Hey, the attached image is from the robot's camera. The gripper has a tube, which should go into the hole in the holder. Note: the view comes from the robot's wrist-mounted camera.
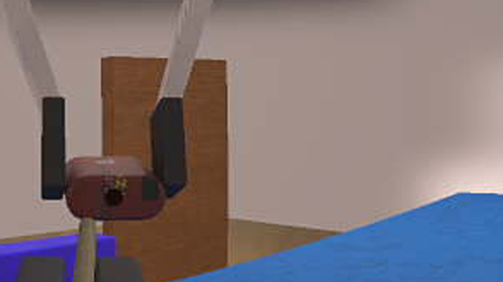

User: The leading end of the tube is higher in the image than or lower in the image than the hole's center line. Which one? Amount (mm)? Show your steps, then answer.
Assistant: Tip at (87, 225), hole at (114, 197)
Gap along the axis ≈ 20.8 mm
Pushed straight in, it lands at (82, 207)
Its miss has a component of 9.3 px toward the bottom of the picture
Scale that way ≈ 3.36 px/mm
Offset = 9.3 / 3.36 = 2.8 mm
So: 2.8 mm lower
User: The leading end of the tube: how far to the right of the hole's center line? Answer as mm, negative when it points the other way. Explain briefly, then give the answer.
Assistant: Tip at (87, 225), hole at (114, 197)
Gap along the axis ≈ 20.8 mm
Pushed straight in, it lands at (82, 207)
Its miss has a component of 31.7 px left
Scale that way ≈ 3.47 px/mm
Offset = 31.7 / 3.47 = 9.1 mm
So: -9.1
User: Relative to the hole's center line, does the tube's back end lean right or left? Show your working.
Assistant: Tip at (87, 225)
30 mm back along its center line: (85, 260)
If it were straight, that would be at (97, 260)
The difference has a component of 12.3 px left
At about 4.63 px/mm, that's 12.3 / 4.63 = 2.7 mm
Its back end leans asin(2.7 / 30) = 5° that way, so its tip points right
So: Left
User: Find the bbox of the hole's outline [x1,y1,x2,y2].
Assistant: [104, 188, 123, 207]
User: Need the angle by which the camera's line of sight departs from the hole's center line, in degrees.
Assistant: 14
